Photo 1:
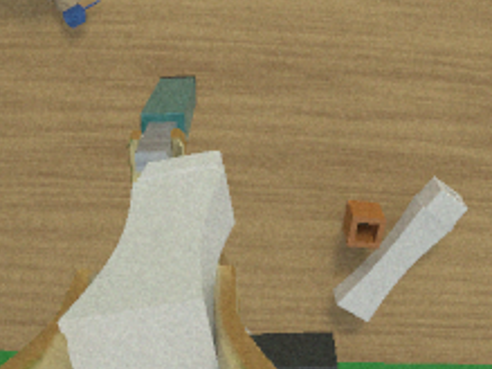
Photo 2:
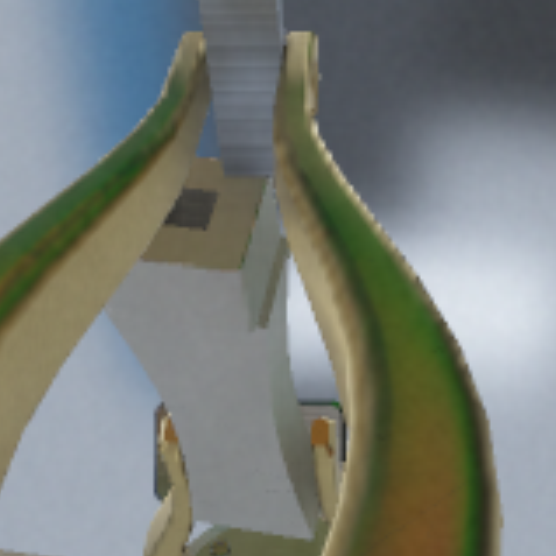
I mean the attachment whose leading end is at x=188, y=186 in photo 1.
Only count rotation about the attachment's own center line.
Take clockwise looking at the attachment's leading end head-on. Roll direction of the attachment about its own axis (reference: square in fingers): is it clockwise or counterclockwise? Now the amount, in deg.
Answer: Clockwise, 9 degrees
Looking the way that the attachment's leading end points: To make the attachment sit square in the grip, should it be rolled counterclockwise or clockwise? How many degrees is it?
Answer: Clockwise, 9 degrees
